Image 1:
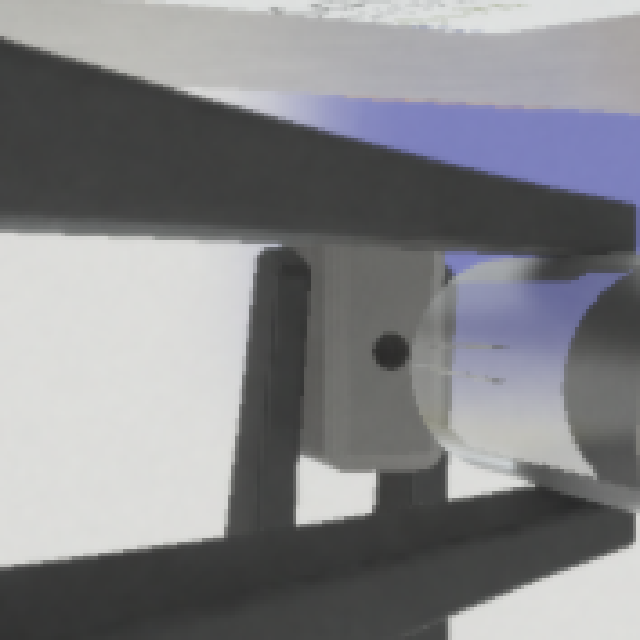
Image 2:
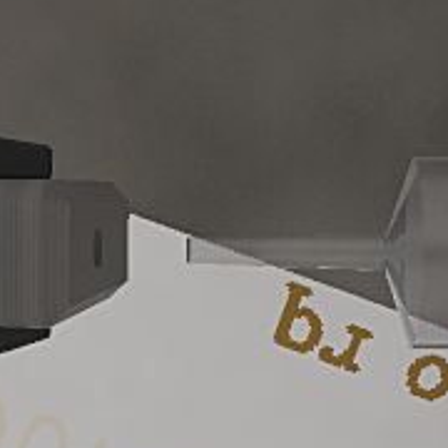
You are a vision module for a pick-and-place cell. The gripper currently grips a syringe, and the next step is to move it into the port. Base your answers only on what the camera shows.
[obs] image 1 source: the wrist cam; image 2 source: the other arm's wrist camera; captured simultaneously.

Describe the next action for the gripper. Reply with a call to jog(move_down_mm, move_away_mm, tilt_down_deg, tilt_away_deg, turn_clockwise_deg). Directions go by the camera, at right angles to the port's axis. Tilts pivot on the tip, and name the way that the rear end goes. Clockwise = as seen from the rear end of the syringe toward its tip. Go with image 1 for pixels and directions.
jog(0.0, 0.0, 0, 0, 0)
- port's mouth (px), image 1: [391, 351]
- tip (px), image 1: [421, 354]
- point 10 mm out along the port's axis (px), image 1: [420, 354]
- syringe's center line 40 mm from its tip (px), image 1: [584, 374]
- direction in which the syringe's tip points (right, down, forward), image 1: [-0.49, 0.00, 0.87]
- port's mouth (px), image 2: [97, 247]
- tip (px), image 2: [188, 249]
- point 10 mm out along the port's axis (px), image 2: [186, 249]
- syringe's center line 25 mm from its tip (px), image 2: [417, 253]
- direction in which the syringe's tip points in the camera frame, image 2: [-0.96, -0.01, 0.29]
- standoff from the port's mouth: 10.2 mm
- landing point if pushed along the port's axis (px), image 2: [97, 247]
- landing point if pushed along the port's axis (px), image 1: [391, 351]
